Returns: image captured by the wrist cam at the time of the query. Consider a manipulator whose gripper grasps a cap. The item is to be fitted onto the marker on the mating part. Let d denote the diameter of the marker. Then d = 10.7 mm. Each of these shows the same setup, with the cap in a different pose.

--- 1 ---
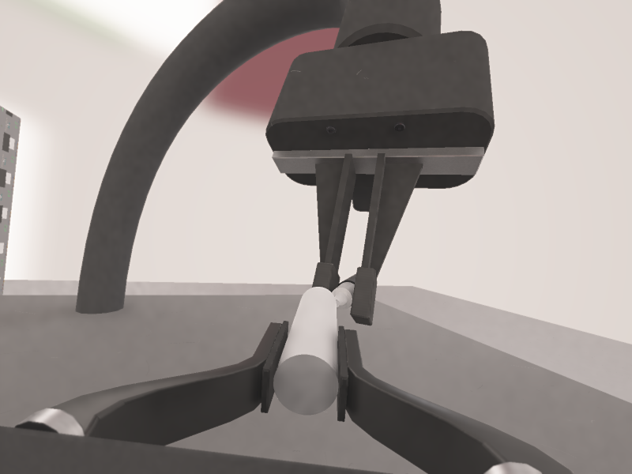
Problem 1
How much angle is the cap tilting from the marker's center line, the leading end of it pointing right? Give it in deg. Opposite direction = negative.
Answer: -14

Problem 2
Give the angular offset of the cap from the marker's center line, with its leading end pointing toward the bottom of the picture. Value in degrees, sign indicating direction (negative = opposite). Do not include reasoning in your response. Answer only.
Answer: -9

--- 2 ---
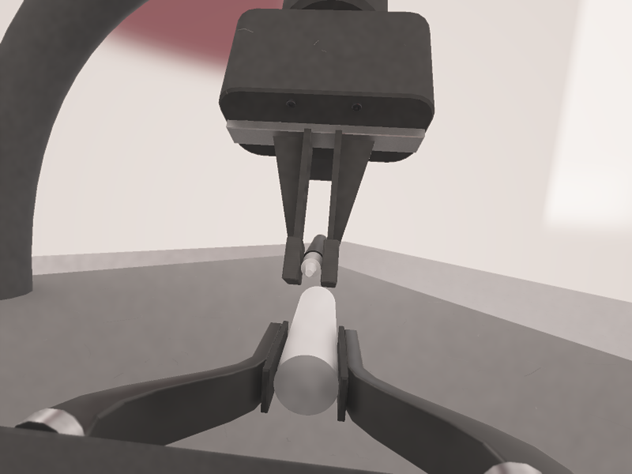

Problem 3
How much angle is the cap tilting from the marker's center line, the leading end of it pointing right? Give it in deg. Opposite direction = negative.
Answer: -1

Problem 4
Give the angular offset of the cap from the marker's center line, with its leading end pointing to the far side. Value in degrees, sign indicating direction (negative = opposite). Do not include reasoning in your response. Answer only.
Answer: 0
